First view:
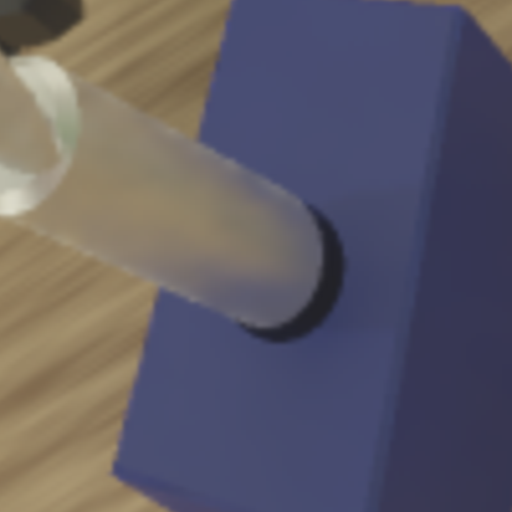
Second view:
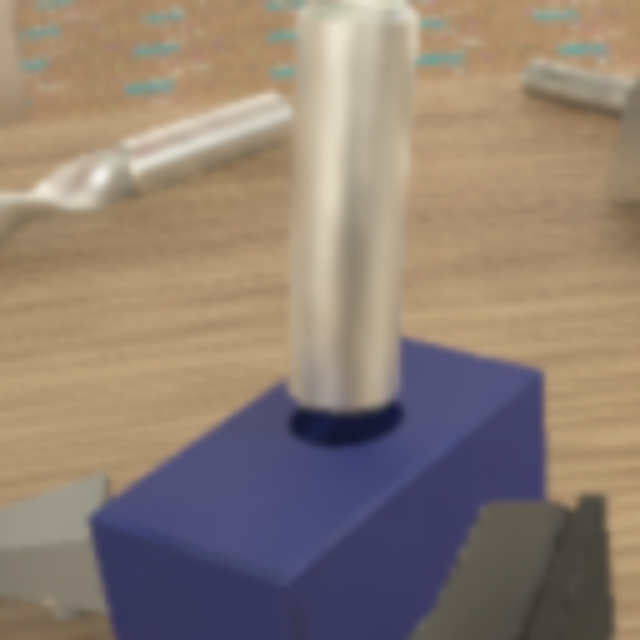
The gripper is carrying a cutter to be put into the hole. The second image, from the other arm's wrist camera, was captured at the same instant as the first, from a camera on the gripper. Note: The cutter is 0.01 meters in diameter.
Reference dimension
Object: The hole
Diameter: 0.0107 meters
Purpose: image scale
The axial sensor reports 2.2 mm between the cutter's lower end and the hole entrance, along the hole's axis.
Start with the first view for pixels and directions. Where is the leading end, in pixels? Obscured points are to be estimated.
(270, 258)
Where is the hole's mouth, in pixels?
(281, 269)
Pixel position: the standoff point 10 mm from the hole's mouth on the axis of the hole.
(224, 220)
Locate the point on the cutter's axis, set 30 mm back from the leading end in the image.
(53, 151)
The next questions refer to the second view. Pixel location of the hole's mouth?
(346, 418)
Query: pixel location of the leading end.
(343, 397)
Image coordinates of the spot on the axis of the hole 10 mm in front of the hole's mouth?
(336, 317)
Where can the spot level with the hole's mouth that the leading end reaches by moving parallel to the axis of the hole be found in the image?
(345, 418)
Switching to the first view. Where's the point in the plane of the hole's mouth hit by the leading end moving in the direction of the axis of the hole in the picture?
(282, 268)
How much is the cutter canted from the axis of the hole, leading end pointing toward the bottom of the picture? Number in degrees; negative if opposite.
-7
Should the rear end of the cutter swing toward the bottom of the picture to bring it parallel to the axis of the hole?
No
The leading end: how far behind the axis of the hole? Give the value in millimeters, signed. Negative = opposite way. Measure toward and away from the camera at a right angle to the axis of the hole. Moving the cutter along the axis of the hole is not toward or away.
0.0
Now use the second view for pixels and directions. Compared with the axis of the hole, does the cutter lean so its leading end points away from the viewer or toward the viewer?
Toward
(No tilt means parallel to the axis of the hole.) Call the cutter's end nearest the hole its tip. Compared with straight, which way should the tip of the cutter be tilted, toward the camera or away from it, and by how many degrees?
Away from the camera, 5°
